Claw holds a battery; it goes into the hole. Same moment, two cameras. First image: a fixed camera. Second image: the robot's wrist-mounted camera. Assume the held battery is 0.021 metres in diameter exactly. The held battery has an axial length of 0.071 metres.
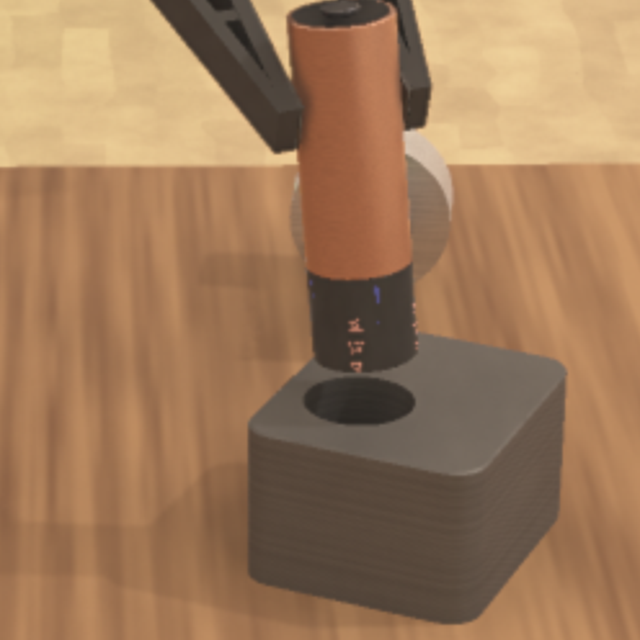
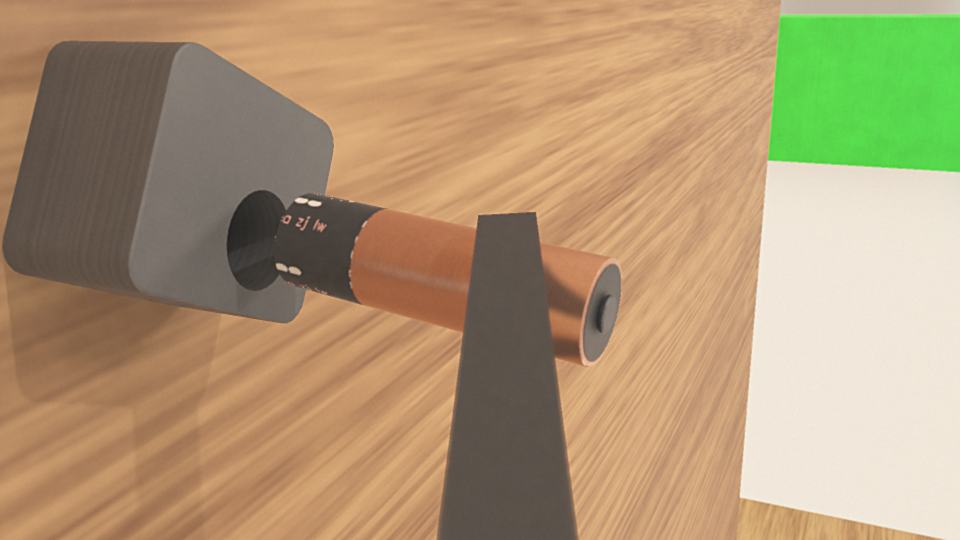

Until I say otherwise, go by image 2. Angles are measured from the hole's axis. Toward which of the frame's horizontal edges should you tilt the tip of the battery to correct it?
Toward the bottom edge
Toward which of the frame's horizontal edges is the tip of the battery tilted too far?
Toward the top edge
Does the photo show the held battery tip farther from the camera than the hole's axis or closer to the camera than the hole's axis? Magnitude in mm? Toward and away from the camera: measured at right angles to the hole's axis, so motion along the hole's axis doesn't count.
farther, 1 mm
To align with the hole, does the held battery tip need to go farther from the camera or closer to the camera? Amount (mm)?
closer, 1 mm
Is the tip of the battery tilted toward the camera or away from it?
away
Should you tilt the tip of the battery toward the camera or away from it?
toward
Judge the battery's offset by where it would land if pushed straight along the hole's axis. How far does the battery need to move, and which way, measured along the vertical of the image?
1 mm toward the bottom
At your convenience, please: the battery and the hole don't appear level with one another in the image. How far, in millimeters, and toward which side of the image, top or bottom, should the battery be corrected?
Toward the bottom, 1 mm
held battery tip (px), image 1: (365, 354)
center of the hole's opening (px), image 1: (359, 400)
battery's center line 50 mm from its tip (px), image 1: (348, 113)
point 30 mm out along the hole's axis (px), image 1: (362, 263)
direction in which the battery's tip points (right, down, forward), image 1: [0.06, 0.89, 0.45]
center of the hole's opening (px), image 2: (260, 240)
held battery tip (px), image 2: (304, 239)
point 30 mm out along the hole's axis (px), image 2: (376, 254)
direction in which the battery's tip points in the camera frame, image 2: [-0.88, -0.21, 0.43]
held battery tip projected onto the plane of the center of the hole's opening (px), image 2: (263, 234)
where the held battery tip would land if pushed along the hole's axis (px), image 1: (364, 403)
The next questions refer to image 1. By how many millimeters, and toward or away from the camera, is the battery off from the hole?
1 mm toward the camera.
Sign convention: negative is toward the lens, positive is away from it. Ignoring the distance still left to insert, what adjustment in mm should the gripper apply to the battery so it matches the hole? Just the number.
1
